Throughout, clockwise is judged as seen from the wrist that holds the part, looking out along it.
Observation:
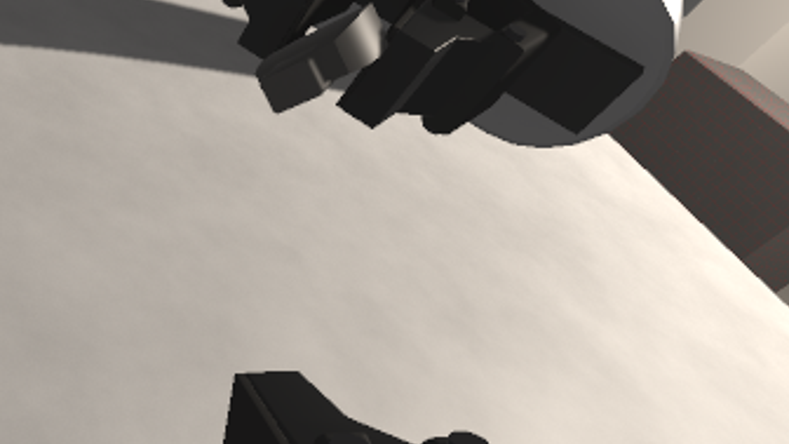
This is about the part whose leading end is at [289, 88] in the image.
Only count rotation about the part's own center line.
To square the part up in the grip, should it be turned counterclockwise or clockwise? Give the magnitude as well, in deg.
Clockwise, 31°
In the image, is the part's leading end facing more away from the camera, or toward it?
Toward
